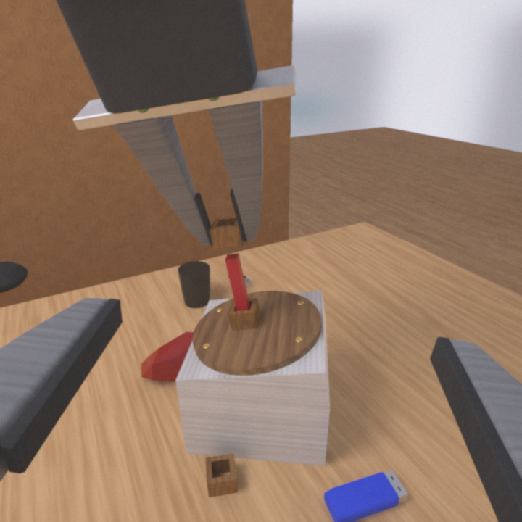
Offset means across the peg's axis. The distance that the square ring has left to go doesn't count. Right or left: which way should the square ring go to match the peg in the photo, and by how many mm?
Left, 1 mm
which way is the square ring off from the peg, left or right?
right
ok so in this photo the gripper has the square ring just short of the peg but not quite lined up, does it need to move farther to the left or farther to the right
farther to the left
